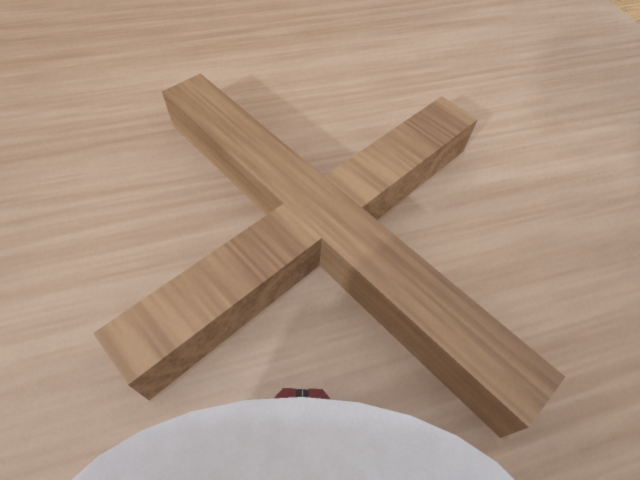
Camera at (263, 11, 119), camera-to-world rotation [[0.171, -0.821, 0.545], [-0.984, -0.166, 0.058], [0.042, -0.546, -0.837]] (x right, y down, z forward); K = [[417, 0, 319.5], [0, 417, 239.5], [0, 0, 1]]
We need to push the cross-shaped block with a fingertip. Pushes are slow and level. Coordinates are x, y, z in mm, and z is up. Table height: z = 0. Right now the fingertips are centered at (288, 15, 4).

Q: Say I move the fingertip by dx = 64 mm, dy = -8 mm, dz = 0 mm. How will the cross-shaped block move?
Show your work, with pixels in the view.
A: The push goes from (302, 396) to (361, 210).
In the view, it goes mostly up.
The center of mass is at (321, 220). Projected to the push's height, it's at (321, 228).
The push's line passes right of the center of mass.
Pushing up, right of the center of mass, turns it counterclockwise.
Answer: It slides, and turns counterclockwise by about 15° (seen from above).
